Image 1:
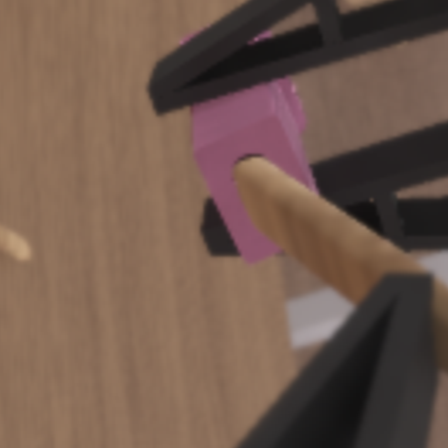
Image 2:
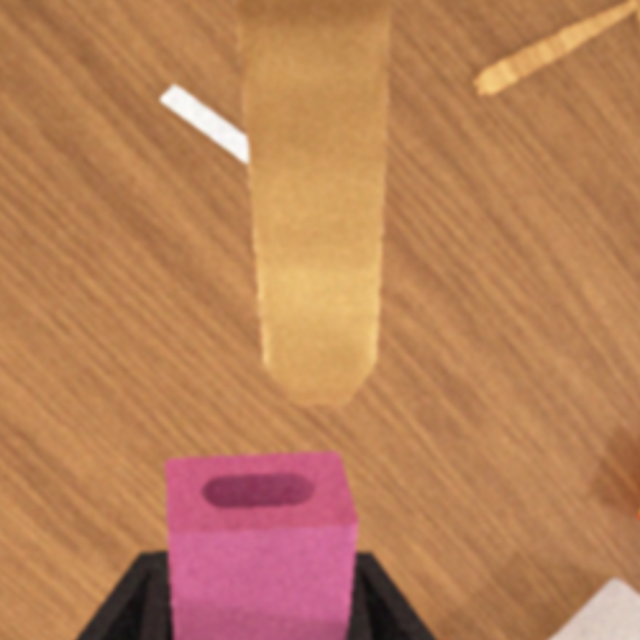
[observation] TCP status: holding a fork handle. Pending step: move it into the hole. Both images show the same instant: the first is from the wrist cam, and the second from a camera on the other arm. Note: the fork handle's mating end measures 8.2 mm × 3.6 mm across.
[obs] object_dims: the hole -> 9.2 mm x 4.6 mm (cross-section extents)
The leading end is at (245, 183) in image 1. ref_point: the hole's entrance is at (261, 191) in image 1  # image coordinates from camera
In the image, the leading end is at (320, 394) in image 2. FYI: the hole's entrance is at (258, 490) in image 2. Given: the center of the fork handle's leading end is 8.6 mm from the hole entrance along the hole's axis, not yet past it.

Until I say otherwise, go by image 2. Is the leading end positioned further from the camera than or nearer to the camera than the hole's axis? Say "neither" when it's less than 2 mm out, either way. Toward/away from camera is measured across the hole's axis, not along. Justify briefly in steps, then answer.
Image 2: leading end at (320, 394), hole at (258, 490)
Image 1: leading end at (245, 183), hole at (261, 191)
Let g be the gap along the axis, d the offset away from image 2's camera, and s the offset to the right in image 2
s ≈ 4.6 mm
In image 2 it looks 7.4 mm out along the axis: 0.8 g + 0.59 d - 0.02 s = 7.4
In image 1 it looks -1.4 mm across the axis (right is positive): -1.0 d - 0.09 s = -1.4
Solving: g = 8.6 mm, d = 1.0 mm
Final answer: neither
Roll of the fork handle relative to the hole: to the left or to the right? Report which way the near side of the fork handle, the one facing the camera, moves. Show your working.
Across its leading end, its midline runs from (288, 394) to (352, 393)
Matched to the hole, that would run from (288, 397) to (351, 390)
So it's rolled about 7° to the left
Final answer: Left
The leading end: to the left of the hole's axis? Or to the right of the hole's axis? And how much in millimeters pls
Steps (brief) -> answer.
Leading end at (320, 394), hole at (258, 490)
Gap along the axis ≈ 8.6 mm
Pushed straight in, it lands at (315, 485)
Its miss has a component of 56.8 px to the right
Scale that way ≈ 12.28 px/mm
Offset = 56.8 / 12.28 = 4.6 mm
Final answer: 4.6 mm right
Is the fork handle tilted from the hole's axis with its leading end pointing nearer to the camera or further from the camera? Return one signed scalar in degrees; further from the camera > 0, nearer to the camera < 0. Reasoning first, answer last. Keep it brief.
If it were straight, the fork handle would be seen about 59° from end-on
It's seen about 40° from end-on
Its rear end leans 59 - 40 = 19° nearer to the camera, so its leading end points further from the camera
Final answer: 19
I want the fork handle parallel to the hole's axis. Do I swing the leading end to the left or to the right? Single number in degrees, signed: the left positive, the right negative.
3
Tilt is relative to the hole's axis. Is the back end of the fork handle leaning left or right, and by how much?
Left, 3°
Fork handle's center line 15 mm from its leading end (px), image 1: (308, 229)
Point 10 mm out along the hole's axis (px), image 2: (259, 383)
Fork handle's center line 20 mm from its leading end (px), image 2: (317, 185)
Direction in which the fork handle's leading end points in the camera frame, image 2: [0.06, 0.57, 0.82]
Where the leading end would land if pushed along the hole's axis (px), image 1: (241, 155)
